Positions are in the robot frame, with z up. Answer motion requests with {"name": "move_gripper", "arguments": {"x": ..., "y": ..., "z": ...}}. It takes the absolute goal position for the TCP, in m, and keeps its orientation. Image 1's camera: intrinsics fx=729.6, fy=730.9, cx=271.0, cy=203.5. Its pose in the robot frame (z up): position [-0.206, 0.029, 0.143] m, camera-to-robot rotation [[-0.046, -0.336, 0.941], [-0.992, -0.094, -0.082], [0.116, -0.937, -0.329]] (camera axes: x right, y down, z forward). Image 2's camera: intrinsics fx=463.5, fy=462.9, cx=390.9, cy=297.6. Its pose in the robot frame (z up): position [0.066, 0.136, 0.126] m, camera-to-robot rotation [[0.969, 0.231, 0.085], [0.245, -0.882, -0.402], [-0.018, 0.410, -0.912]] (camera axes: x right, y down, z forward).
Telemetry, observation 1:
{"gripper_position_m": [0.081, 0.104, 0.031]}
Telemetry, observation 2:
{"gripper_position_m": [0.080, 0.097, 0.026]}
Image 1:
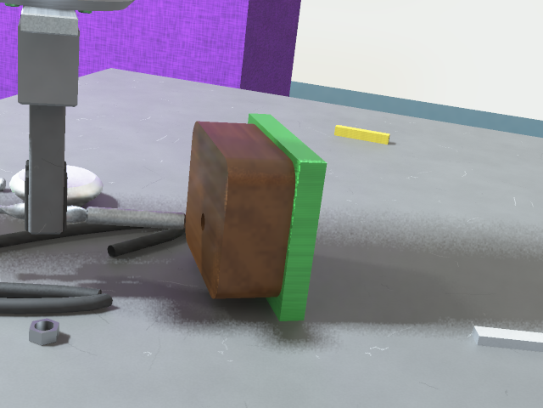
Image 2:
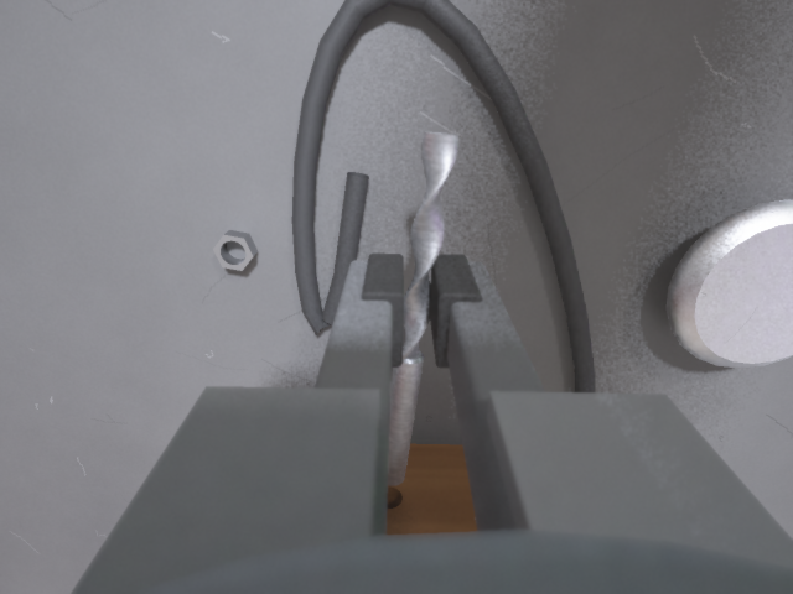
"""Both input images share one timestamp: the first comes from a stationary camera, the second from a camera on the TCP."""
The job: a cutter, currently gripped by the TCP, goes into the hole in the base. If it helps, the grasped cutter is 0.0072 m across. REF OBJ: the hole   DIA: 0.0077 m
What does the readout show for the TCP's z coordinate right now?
0.026
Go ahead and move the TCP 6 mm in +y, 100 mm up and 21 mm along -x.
{"name": "move_gripper", "arguments": {"x": 0.059, "y": 0.103, "z": 0.126}}
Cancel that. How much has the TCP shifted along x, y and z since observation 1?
[-0.001, -0.007, -0.005]
